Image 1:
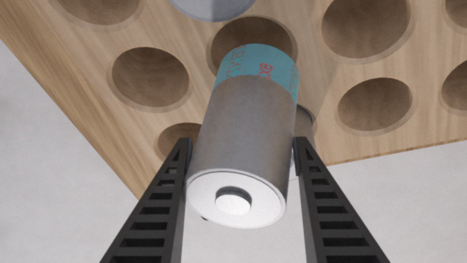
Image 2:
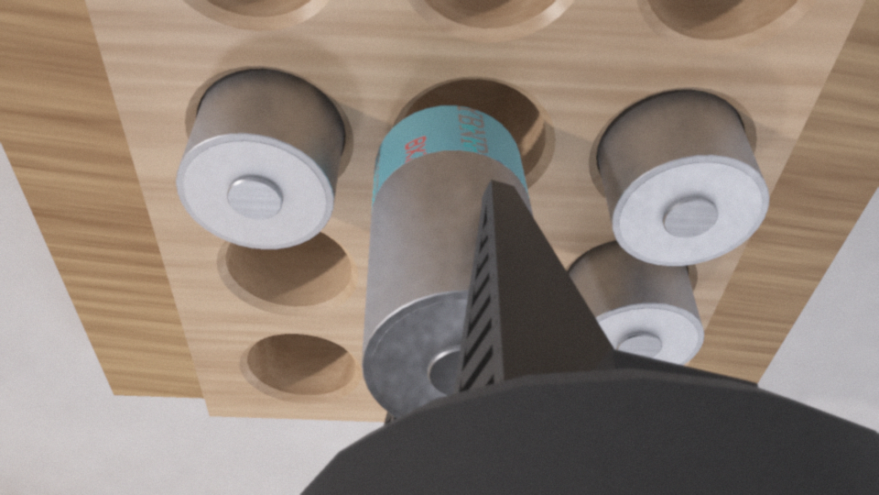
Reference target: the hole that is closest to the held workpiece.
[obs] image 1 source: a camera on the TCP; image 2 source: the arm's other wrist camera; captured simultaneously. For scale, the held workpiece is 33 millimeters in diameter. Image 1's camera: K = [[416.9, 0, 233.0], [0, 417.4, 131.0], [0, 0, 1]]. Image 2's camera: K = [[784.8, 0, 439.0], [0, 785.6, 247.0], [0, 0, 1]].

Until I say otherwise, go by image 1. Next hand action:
Swing the held workpiece's tail end 9 deg to the right, pivoting on its tip. Shift the held workpiece 2.5 mm to the left and 5.2 mm toward the viewer. Then guide it straight in.
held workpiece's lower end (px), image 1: [258, 76]
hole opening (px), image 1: [251, 55]
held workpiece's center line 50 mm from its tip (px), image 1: [239, 173]
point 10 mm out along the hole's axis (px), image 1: [252, 70]
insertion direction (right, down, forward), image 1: [0.01, -0.72, 0.69]
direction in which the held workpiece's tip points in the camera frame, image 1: [0.17, -0.73, 0.67]
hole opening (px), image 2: [472, 146]
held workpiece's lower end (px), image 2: [447, 171]
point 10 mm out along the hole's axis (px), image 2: [473, 175]
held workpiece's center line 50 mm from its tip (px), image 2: [459, 322]
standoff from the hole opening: 7.6 mm
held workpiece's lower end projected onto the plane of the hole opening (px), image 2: [447, 149]
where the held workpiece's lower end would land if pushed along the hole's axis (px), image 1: [258, 65]
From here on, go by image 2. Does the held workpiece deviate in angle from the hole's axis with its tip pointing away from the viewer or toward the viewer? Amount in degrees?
away, 9 deg
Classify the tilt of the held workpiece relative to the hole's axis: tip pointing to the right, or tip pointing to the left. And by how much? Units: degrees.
left, 3 deg
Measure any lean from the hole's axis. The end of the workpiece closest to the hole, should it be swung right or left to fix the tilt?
It should be swung right.
